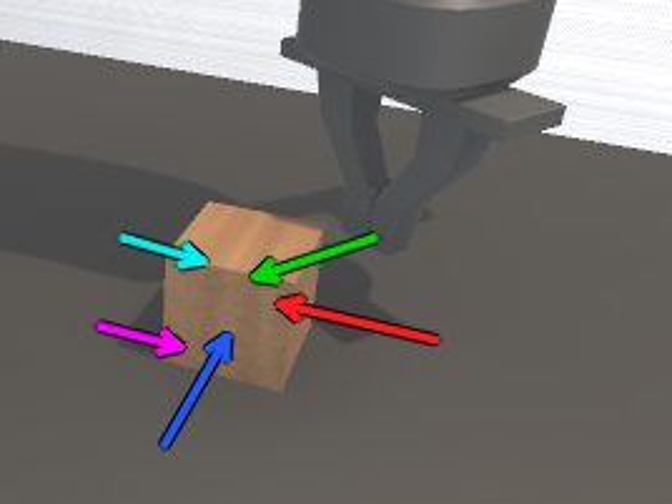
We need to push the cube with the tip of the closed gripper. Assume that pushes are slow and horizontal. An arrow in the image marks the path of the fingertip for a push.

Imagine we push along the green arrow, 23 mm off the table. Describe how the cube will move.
It slides, and turns clockwise by about 15° (seen from above).
